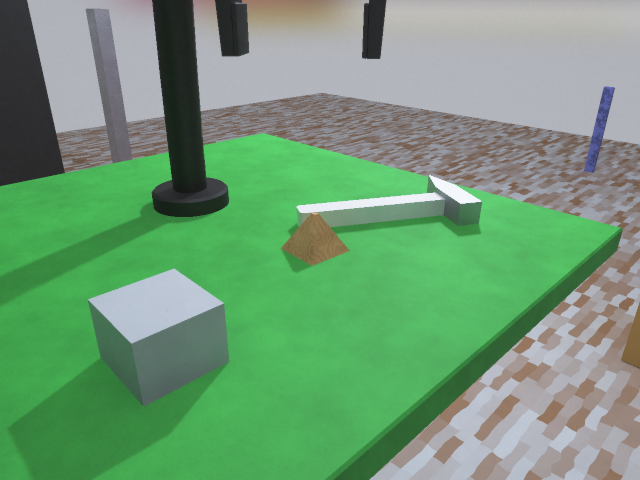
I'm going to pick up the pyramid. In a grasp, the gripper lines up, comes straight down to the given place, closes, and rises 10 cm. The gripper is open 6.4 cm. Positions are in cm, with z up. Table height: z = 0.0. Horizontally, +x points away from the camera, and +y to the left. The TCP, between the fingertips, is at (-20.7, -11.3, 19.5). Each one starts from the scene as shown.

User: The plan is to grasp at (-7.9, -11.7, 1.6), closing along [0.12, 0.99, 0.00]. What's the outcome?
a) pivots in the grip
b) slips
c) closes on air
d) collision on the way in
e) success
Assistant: c

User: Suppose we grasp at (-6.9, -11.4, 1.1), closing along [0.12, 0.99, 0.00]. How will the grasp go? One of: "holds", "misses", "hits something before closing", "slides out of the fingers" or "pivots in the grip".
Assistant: slides out of the fingers
